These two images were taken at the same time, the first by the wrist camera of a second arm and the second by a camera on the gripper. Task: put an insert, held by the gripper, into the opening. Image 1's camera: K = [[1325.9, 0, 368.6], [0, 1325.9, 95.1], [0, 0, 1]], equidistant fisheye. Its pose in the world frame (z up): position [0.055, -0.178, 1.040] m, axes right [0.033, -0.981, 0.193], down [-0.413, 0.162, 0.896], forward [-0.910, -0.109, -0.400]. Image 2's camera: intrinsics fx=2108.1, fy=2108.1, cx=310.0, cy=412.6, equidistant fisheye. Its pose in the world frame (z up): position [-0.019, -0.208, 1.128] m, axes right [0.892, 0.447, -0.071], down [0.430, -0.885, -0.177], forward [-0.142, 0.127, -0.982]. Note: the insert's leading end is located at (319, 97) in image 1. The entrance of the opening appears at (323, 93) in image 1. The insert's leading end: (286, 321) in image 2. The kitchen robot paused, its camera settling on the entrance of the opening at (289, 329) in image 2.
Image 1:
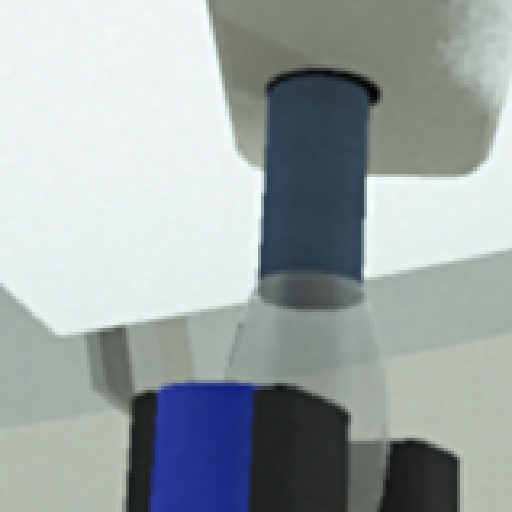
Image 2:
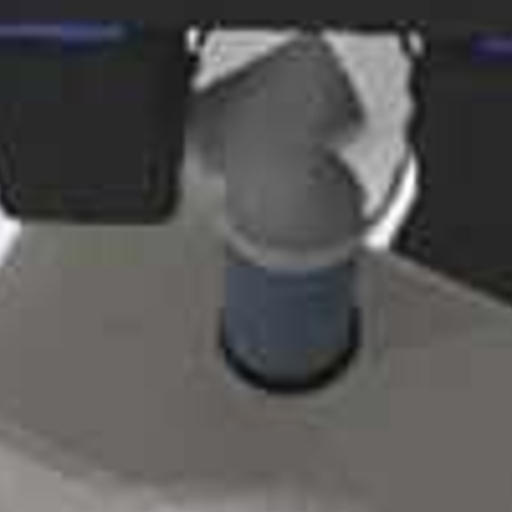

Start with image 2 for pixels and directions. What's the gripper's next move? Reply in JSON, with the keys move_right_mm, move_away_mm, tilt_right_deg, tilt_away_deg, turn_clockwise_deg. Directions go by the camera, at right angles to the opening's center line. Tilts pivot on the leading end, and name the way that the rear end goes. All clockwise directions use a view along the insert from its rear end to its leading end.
{"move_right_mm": 0.2, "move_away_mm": -0.5, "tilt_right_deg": -1, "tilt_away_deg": 0, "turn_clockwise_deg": 0}
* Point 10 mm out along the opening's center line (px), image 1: (318, 211)
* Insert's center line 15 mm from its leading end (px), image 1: (310, 276)
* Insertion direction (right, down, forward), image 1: [0.03, -0.91, 0.41]
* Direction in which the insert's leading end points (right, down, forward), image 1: [0.03, -0.91, 0.42]
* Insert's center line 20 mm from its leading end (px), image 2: (296, 174)
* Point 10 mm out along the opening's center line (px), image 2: (292, 261)
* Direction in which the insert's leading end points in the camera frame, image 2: [-0.04, 0.37, 0.93]
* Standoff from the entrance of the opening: 0 mm
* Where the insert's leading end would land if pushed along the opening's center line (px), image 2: (286, 322)
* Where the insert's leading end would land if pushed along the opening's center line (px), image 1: (319, 94)
